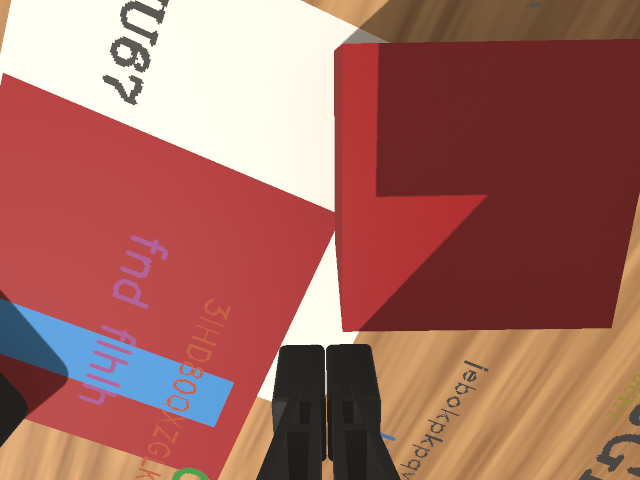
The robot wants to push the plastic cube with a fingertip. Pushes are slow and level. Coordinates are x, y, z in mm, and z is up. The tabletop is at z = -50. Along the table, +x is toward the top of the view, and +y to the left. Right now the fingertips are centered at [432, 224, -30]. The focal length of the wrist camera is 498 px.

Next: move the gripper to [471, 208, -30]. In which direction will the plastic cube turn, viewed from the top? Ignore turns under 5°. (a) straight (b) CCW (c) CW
c

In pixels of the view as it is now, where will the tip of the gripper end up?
[424, 176]

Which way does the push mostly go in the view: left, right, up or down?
up

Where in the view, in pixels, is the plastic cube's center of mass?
[453, 169]

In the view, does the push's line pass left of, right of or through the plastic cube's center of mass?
Left of it
